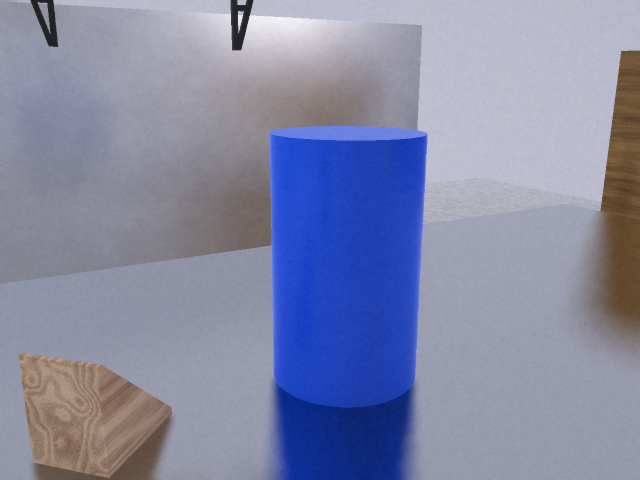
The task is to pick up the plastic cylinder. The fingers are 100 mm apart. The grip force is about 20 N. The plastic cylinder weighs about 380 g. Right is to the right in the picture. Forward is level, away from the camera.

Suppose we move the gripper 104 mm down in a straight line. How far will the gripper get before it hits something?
All the way
